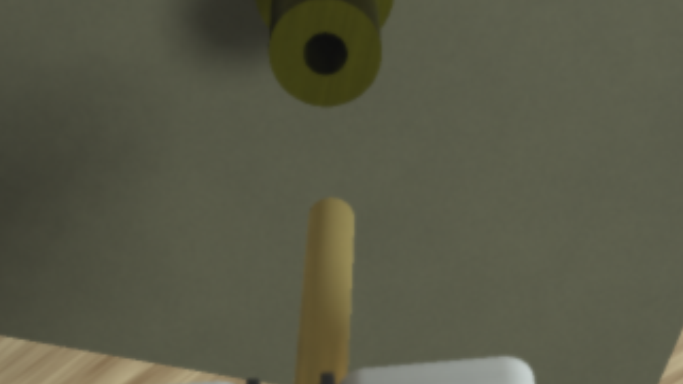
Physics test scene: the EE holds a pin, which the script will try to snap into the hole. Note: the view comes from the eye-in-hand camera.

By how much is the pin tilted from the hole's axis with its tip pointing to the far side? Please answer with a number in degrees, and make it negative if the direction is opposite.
0
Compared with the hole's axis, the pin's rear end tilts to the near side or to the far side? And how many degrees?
0°
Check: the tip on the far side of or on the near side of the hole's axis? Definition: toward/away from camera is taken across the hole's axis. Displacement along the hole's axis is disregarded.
far side
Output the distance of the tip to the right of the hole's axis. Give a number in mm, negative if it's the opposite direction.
0
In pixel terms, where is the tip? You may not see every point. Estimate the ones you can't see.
(331, 214)
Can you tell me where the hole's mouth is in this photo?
(325, 53)
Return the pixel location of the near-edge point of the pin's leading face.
(331, 200)
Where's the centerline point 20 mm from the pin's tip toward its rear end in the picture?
(323, 340)
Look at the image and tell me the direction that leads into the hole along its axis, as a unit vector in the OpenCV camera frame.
[-0.04, -0.65, 0.76]
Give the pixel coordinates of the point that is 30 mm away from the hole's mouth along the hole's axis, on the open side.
(327, 200)
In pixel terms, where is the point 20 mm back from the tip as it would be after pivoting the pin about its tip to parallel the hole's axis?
(333, 339)
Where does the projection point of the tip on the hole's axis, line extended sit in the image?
(326, 173)
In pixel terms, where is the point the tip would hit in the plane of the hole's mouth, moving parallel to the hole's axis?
(329, 92)
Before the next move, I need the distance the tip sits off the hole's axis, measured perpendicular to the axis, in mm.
4 mm
